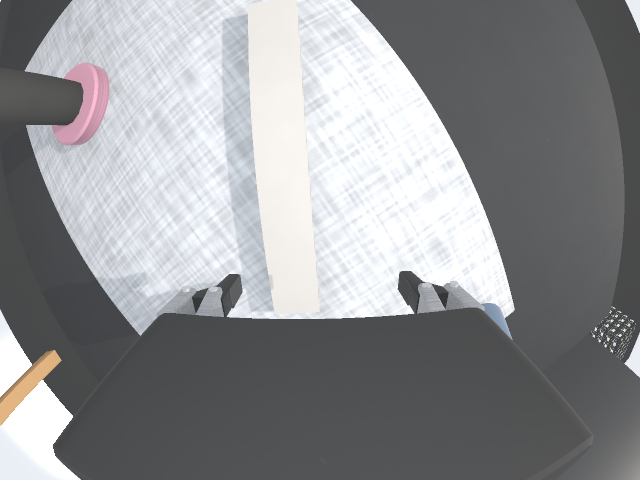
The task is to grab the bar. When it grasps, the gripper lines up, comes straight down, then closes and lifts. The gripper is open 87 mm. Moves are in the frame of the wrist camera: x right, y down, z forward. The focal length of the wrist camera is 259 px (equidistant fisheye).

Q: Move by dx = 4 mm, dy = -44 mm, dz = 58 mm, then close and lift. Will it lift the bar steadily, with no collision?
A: No

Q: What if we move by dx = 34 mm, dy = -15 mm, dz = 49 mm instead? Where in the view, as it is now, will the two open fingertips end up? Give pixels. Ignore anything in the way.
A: (306, 252) and (421, 249)

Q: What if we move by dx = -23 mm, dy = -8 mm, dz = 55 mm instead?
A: (233, 260) and (347, 259)

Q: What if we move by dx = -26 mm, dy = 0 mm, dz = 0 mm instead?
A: (200, 282) and (352, 282)

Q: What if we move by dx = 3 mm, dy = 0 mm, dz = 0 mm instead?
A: (246, 283) and (403, 280)

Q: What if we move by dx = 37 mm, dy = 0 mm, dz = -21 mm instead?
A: (306, 292) and (475, 282)

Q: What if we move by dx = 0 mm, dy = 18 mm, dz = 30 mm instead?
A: (255, 301) and (384, 299)
